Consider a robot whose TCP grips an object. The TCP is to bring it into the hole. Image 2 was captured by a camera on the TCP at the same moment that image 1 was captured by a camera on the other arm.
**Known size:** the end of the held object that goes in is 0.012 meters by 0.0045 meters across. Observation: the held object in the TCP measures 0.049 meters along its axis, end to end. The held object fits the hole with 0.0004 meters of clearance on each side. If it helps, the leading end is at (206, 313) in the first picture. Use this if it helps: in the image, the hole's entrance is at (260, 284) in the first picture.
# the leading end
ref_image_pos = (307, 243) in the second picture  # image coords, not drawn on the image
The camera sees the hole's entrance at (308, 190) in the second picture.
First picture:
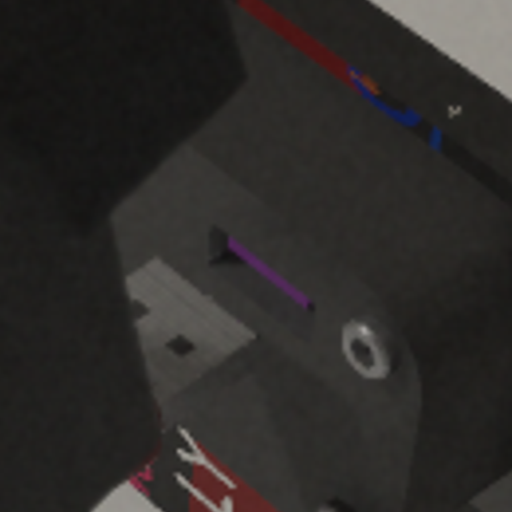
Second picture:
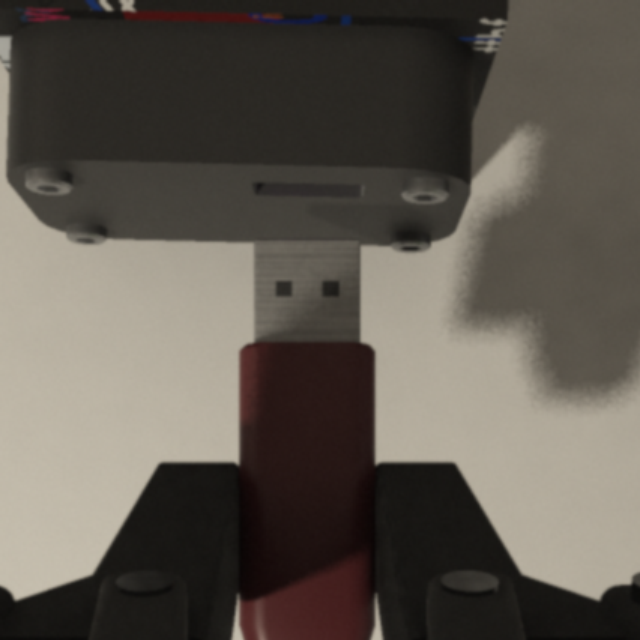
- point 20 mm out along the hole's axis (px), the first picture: (82, 396)
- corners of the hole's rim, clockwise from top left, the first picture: (210, 221), (316, 304), (310, 347), (206, 264)
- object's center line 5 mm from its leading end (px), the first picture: (162, 342)
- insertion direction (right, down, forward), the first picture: [0.78, -0.47, 0.43]
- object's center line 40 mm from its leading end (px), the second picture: (307, 593)
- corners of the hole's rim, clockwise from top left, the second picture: (252, 182), (364, 184), (362, 197), (254, 195)
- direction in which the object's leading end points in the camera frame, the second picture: [0.00, -1.00, 0.03]
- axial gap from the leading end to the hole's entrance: 6 mm
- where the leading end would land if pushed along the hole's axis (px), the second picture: (308, 188)
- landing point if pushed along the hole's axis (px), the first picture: (261, 278)
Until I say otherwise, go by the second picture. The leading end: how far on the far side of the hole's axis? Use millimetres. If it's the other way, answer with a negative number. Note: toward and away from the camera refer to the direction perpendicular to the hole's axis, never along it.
-1
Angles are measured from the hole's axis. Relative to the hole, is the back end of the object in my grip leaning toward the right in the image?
Yes
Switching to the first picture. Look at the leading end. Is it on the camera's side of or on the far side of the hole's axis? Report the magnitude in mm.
camera's side, 1 mm
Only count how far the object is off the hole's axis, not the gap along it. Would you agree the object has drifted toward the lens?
Yes
